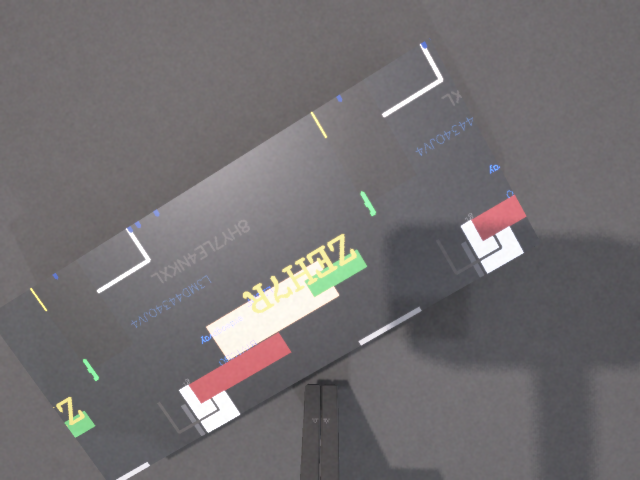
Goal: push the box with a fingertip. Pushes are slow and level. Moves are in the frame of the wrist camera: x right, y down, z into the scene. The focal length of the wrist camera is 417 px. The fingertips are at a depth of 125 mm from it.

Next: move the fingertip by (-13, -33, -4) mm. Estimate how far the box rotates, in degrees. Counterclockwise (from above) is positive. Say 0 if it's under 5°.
0

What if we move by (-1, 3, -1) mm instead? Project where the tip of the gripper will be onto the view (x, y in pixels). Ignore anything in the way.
(319, 409)

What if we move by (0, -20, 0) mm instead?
(320, 333)
